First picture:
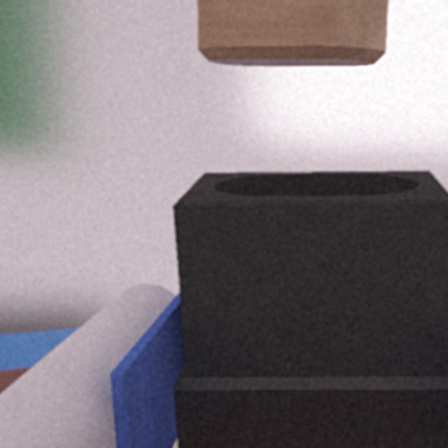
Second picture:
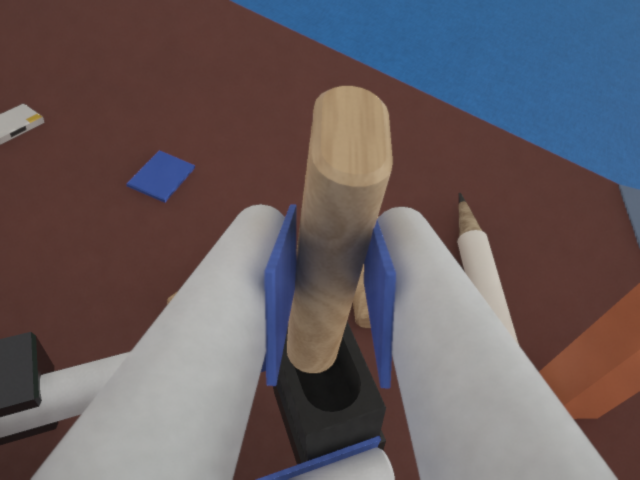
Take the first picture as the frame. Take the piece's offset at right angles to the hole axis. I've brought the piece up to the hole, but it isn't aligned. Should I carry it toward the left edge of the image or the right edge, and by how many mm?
The right edge, 2.9 mm
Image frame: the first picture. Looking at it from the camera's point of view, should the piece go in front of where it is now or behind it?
behind
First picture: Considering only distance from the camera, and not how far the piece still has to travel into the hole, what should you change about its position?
Move it farther from the camera
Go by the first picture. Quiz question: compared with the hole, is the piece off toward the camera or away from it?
Toward it
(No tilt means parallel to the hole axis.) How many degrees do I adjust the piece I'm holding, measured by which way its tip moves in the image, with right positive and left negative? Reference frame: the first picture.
3°
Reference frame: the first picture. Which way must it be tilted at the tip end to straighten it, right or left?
right
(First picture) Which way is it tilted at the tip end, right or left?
left
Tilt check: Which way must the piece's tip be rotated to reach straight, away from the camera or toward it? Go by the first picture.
The tip must be rotated 6° away from the camera.
